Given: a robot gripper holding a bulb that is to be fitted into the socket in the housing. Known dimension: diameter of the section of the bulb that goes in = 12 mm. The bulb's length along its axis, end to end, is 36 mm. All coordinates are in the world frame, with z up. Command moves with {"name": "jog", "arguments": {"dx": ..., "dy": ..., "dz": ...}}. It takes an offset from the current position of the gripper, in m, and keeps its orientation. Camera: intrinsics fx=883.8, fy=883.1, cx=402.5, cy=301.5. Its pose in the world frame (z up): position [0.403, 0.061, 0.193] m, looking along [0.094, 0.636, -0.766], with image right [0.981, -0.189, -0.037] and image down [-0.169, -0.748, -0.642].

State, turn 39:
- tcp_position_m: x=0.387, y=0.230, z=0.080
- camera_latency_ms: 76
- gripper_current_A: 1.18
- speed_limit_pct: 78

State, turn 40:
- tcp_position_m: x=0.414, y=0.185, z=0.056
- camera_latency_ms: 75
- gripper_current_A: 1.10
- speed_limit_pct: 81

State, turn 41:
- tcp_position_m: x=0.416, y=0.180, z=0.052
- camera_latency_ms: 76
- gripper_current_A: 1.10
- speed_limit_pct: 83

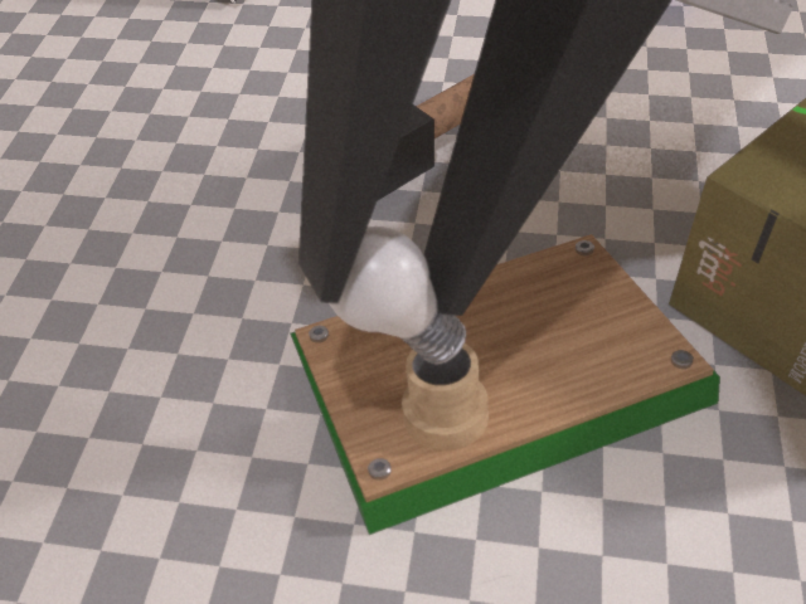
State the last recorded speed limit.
83%
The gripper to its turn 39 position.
{"name": "jog", "arguments": {"dx": -0.029, "dy": 0.050, "dz": 0.028}}
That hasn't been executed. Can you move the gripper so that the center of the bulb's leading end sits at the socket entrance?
{"name": "jog", "arguments": {"dx": -0.001, "dy": -0.001, "dz": -0.007}}
